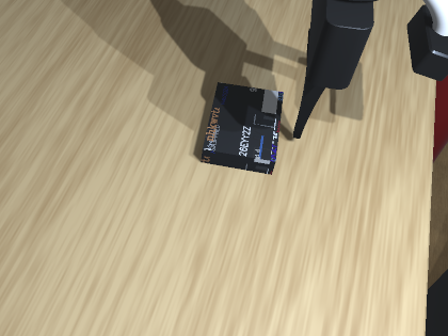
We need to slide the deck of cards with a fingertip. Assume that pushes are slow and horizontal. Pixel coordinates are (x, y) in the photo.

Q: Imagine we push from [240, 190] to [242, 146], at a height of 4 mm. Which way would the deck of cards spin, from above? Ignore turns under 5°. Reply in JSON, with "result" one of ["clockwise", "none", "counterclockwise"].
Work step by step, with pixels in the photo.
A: In the photo, it goes mostly up.
The center of mass is at [243, 126].
The push's line passes through the center of mass.
Pushing up, through the center of mass, slides it with almost no turn.
Answer: {"result": "none"}
